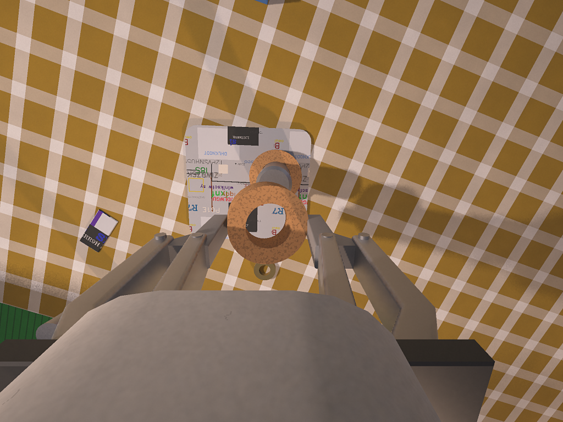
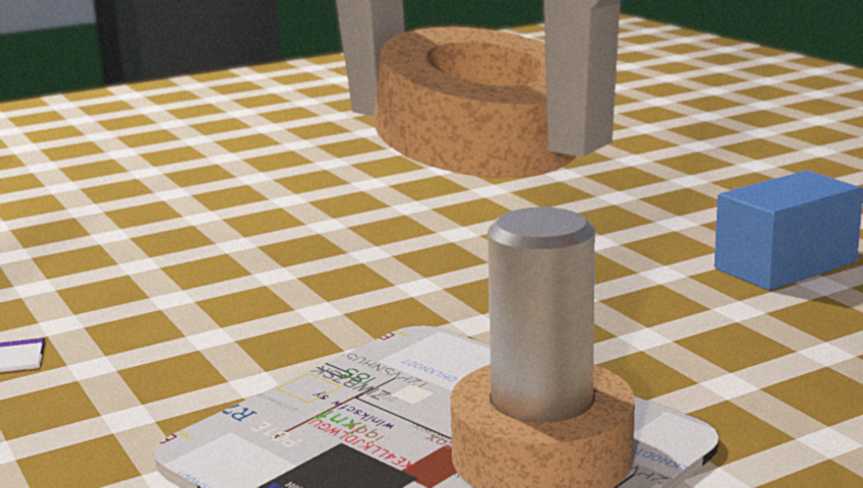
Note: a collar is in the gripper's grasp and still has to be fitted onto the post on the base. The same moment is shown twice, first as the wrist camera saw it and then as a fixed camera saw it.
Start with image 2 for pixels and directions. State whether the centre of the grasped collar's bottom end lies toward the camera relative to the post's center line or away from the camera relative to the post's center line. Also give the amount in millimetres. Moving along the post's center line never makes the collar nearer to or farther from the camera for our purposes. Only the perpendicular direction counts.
toward, 9.8 mm
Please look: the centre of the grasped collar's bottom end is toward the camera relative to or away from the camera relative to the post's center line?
toward
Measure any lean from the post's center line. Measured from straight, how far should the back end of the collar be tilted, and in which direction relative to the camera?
7.2°, away from the camera
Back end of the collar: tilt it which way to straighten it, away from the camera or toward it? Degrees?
Away from the camera, 7.2°
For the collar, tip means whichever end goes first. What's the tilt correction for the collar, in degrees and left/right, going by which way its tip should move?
9.0° right
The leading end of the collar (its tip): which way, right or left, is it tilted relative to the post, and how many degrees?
Left, 9.0°
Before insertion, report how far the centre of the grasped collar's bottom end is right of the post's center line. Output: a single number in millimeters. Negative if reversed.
-13.2
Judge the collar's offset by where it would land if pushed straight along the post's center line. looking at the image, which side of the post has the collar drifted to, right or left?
left
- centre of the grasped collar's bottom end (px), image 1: (265, 218)
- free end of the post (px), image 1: (273, 184)
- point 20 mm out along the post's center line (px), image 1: (272, 189)
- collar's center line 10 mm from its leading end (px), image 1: (267, 223)
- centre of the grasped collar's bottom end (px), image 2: (476, 133)
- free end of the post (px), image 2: (541, 221)
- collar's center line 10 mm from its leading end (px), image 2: (483, 87)
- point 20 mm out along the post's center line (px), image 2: (540, 131)
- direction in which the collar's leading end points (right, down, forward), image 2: [-0.11, 0.88, 0.47]
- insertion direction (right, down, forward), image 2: [0.04, 0.94, 0.35]
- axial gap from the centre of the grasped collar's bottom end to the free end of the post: 22.6 mm
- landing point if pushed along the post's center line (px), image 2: (478, 238)
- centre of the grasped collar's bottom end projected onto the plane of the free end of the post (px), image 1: (267, 208)
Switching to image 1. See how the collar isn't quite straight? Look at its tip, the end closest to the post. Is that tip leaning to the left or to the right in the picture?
Left
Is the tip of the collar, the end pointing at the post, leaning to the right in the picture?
No
